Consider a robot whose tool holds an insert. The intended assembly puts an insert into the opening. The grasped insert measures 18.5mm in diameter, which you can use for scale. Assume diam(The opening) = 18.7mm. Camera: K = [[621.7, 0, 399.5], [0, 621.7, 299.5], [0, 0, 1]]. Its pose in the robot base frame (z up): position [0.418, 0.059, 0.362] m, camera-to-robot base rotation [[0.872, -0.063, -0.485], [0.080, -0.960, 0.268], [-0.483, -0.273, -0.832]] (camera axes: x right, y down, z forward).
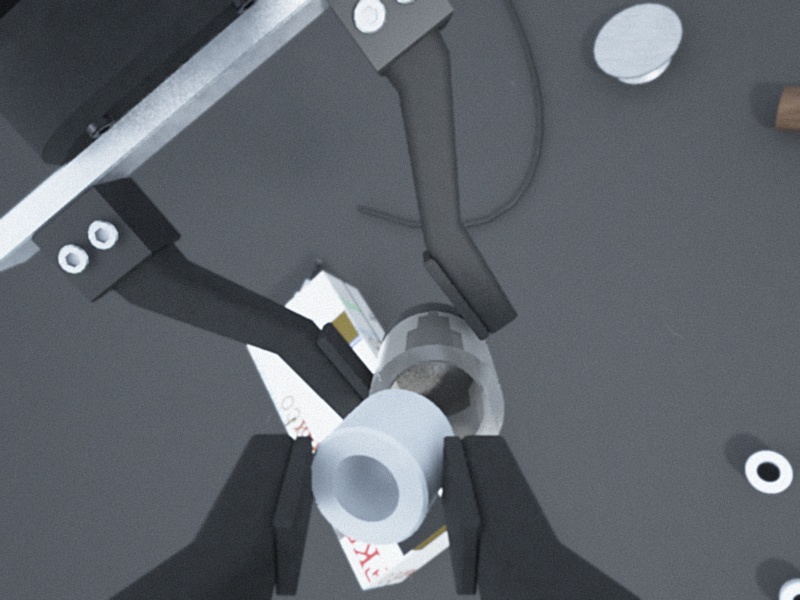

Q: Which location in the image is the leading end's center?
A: (402, 441)
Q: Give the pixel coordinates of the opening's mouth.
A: (435, 409)
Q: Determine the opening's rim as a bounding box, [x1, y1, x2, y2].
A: [386, 363, 484, 454]
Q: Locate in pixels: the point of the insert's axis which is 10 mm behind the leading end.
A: (379, 469)
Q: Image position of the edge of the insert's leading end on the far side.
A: (401, 491)
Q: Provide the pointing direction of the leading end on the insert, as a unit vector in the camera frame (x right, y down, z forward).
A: [0.34, -0.22, 0.92]
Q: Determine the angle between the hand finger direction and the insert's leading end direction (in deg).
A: 22°
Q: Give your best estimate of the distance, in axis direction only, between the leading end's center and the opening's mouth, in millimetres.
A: 15.4 mm
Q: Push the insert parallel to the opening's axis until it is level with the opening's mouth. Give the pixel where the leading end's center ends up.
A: (405, 405)
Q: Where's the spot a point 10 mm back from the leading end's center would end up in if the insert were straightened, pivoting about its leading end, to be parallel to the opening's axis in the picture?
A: (399, 472)
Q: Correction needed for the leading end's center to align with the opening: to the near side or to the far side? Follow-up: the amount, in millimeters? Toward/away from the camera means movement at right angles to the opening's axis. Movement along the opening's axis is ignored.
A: far side, 0.8 mm
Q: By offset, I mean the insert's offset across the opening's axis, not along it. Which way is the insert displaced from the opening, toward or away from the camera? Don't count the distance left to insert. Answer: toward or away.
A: toward
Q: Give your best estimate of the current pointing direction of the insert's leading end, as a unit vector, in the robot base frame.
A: [-0.14, 0.48, -0.87]
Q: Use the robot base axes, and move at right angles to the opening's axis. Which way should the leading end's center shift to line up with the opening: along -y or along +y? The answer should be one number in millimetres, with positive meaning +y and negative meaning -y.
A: -0.4
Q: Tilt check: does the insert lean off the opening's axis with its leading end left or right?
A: right
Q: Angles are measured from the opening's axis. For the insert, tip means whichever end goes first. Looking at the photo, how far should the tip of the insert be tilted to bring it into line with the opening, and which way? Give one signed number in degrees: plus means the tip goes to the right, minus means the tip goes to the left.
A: -17°
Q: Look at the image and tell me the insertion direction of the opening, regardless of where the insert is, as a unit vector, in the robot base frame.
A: [-0.42, 0.49, -0.77]
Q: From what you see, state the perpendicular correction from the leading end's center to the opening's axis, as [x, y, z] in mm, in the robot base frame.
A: [5.0, -0.4, -3.0]
